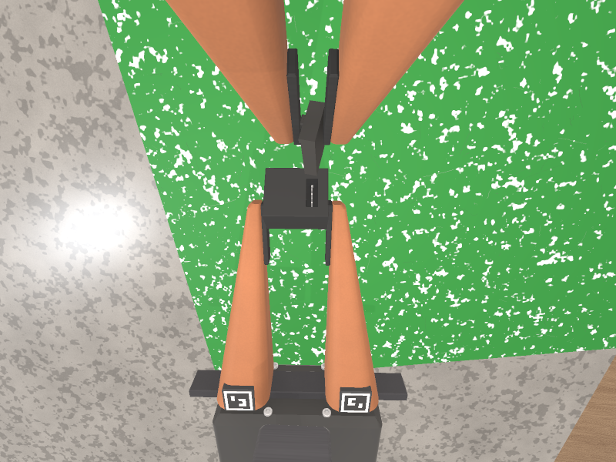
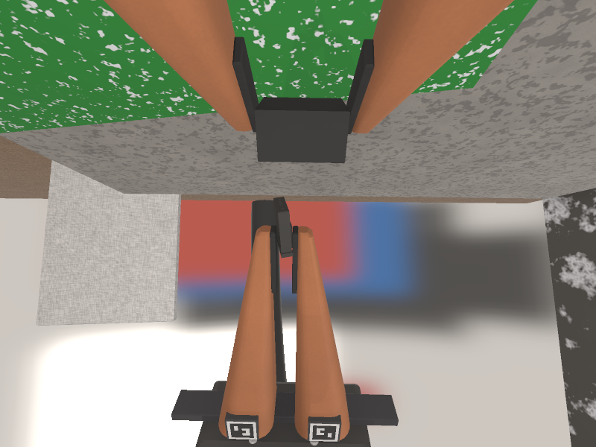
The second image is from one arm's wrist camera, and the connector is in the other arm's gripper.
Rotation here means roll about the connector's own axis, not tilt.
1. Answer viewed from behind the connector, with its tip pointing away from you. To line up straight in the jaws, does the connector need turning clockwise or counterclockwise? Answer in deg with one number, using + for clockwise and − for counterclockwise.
-13
